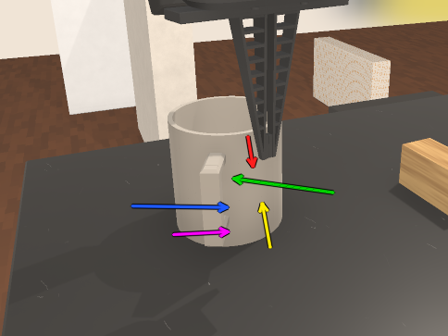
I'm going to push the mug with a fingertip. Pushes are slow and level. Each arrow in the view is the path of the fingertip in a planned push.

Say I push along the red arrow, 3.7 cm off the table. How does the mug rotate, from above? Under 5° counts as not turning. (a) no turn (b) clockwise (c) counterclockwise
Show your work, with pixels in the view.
The push goes from (248, 136) to (252, 166).
In the view, it goes mostly down.
The center of mass is at (227, 178).
The push's line passes right of the center of mass.
Pushing down, right of the center of mass, turns it clockwise.
Answer: b
